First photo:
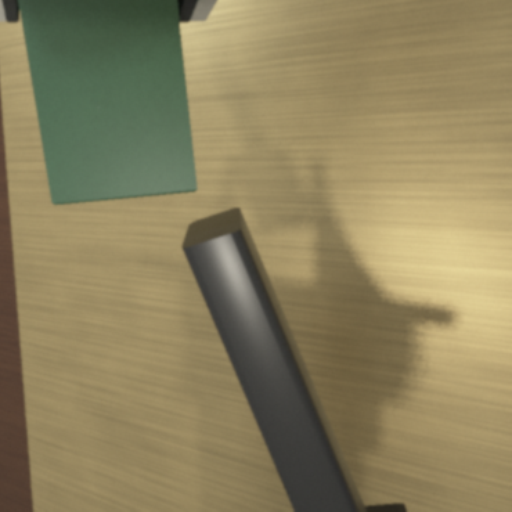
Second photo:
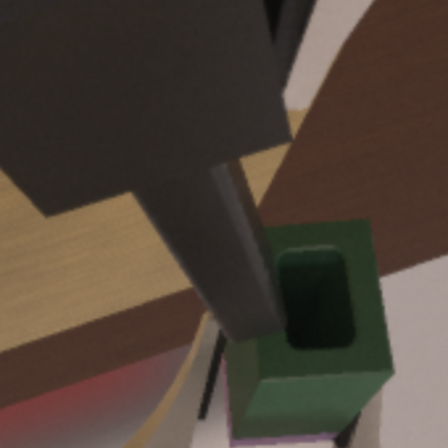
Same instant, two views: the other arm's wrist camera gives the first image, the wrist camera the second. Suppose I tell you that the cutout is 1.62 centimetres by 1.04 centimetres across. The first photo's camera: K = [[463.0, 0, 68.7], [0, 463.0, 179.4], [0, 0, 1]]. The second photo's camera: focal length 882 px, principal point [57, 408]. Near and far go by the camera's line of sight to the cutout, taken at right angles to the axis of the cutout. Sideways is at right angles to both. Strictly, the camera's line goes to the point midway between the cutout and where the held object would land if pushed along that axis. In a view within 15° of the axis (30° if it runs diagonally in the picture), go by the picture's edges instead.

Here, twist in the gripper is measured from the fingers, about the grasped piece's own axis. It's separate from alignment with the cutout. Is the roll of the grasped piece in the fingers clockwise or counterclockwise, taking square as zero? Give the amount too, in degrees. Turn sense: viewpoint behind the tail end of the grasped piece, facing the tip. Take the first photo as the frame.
counterclockwise, 6°

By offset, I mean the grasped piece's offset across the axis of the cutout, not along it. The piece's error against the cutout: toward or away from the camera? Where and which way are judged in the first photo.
Toward

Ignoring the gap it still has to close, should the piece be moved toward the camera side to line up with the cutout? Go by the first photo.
No

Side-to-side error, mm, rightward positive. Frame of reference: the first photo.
11 mm

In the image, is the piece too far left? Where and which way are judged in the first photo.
No

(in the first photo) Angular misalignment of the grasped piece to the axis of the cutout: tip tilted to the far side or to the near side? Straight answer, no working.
far side

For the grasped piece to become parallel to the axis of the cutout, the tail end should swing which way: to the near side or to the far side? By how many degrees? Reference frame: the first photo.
far side, 5°

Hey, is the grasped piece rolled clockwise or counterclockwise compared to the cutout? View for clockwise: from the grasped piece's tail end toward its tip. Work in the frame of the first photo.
counterclockwise

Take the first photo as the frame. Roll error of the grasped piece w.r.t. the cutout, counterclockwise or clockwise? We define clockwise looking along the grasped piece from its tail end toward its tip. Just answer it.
counterclockwise

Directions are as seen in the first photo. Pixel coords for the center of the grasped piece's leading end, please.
[212, 226]

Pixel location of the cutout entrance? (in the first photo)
[132, 179]

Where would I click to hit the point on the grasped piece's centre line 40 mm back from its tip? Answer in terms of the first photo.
[309, 457]

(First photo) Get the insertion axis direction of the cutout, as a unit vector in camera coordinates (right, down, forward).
[-0.15, -0.97, -0.18]

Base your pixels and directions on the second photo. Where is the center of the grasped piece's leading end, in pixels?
[247, 290]

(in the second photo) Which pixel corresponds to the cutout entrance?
[316, 297]

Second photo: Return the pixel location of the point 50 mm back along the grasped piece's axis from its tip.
[166, 121]

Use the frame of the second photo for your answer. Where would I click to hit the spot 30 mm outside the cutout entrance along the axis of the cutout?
[367, 198]

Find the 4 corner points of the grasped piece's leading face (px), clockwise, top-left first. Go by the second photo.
[208, 252], [267, 235], [289, 329], [227, 345]

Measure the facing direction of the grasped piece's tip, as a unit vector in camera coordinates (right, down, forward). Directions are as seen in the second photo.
[0.35, 0.18, 0.92]

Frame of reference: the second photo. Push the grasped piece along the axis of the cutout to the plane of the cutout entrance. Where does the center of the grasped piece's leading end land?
[240, 312]

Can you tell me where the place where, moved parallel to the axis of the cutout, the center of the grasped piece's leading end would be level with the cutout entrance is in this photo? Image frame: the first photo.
[206, 173]

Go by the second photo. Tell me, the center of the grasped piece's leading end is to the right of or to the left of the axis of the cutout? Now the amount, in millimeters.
left, 10 mm
